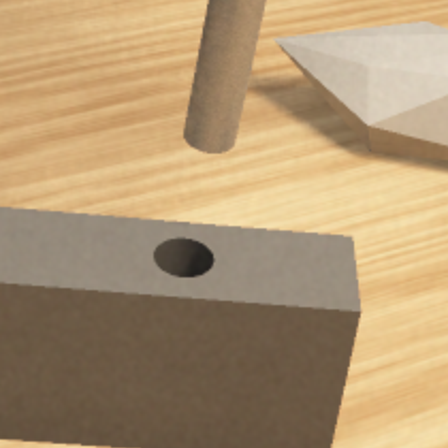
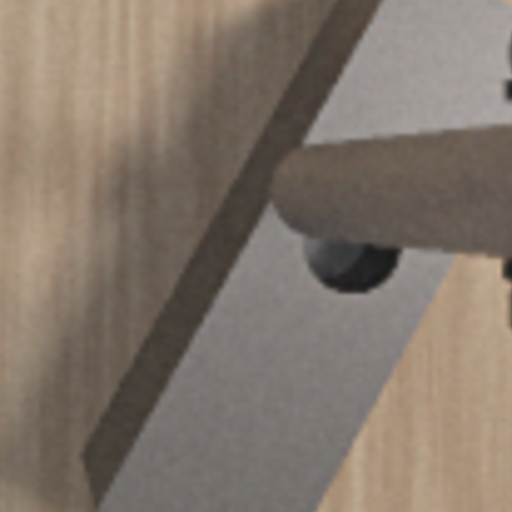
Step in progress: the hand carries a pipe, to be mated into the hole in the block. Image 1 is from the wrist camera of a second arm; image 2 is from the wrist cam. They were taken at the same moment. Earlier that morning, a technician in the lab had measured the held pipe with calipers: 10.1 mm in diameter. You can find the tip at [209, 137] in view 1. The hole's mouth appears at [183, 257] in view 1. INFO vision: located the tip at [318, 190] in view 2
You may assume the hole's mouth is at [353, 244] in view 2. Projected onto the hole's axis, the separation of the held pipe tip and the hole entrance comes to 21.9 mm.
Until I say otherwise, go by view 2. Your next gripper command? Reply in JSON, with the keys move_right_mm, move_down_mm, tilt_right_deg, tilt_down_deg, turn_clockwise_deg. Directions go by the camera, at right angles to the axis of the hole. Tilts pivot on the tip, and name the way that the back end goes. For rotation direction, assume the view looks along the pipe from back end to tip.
{"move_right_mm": 7.4, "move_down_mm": 7.2, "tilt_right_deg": -3, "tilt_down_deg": 2, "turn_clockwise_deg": 0}
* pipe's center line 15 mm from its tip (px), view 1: [222, 72]
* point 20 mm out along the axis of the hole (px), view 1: [193, 175]
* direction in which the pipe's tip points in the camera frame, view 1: [-0.17, 0.77, 0.61]
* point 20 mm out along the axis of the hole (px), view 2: [383, 256]
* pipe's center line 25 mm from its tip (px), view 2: [368, 191]
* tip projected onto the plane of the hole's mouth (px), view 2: [290, 183]
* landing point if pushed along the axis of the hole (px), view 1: [198, 226]
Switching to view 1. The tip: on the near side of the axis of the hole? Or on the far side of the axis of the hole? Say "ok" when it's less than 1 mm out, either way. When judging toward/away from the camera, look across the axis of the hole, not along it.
far side
